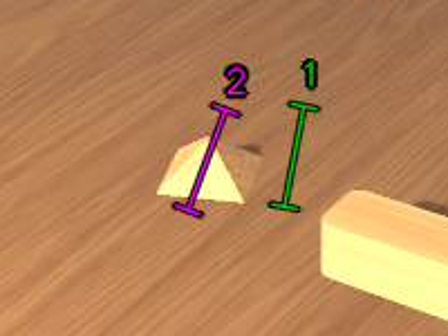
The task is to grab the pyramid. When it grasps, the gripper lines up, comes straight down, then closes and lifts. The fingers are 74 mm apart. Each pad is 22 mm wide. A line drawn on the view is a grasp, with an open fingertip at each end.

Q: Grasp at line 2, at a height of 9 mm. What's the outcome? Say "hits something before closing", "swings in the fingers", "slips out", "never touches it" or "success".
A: slips out
